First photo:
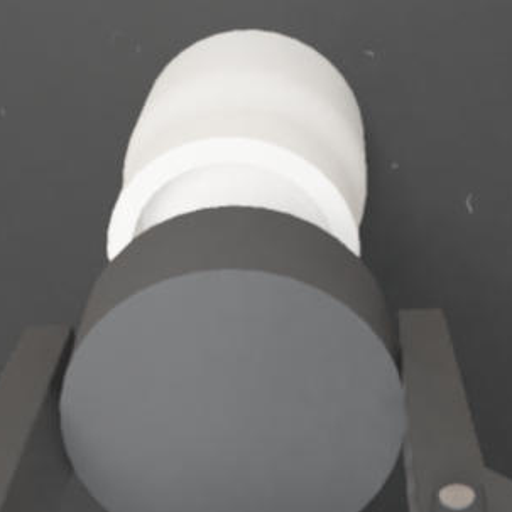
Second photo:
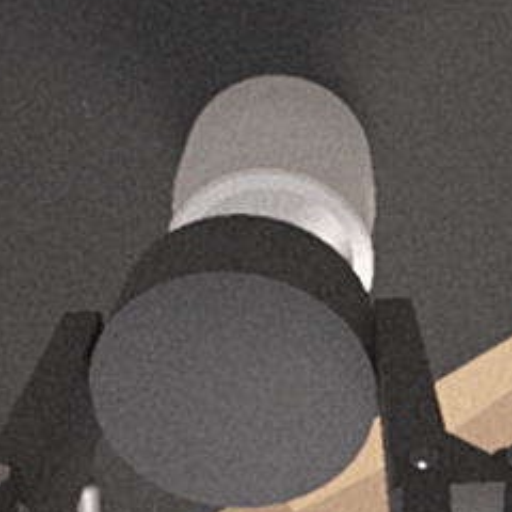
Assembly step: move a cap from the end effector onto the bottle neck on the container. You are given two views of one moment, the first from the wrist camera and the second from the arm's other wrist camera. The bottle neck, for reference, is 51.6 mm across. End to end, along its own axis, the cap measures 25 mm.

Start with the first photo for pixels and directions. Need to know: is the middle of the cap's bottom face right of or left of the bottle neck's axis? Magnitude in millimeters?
right, 3.4 mm

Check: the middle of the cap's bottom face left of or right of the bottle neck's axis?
right
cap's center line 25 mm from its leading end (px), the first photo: (234, 421)
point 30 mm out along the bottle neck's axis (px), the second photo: (262, 330)
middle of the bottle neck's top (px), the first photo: (234, 258)
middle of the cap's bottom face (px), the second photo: (247, 330)
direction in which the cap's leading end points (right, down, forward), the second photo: [0.02, -0.51, 0.86]
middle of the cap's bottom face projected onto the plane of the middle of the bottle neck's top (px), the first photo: (249, 265)

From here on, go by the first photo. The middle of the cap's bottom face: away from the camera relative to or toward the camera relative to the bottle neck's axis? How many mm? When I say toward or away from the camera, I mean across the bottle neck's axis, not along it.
away, 1.1 mm

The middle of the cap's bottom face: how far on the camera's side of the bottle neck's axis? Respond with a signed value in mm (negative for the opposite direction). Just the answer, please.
-1.1
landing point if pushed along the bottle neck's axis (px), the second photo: (255, 262)
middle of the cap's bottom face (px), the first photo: (238, 345)
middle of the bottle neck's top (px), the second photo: (268, 268)
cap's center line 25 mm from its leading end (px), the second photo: (233, 397)
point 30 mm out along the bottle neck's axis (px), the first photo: (222, 330)

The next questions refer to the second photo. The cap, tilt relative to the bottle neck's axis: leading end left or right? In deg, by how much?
right, 2 degrees

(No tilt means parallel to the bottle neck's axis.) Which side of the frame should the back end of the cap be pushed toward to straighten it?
Right
